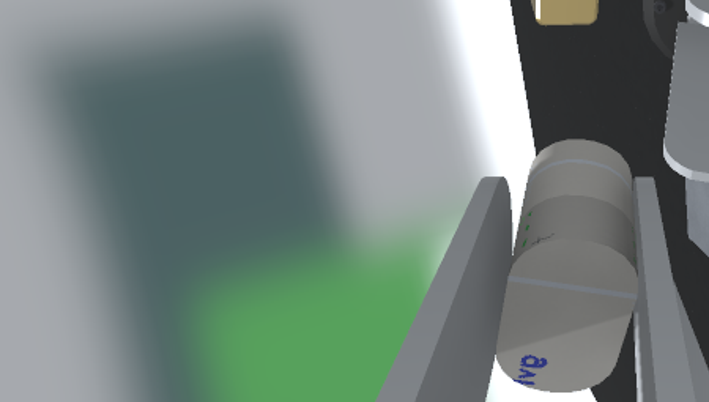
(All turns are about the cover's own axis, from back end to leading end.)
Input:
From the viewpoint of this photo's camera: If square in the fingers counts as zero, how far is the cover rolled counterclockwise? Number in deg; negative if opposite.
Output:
-11.4

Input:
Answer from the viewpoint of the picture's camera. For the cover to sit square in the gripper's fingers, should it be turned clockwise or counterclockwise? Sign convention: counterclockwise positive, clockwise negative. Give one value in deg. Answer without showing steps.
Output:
11.4

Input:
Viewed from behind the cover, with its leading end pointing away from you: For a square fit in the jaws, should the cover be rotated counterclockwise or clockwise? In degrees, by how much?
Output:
counterclockwise, 11.4°

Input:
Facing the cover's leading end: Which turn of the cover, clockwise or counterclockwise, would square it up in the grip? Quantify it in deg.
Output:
clockwise, 11.4°
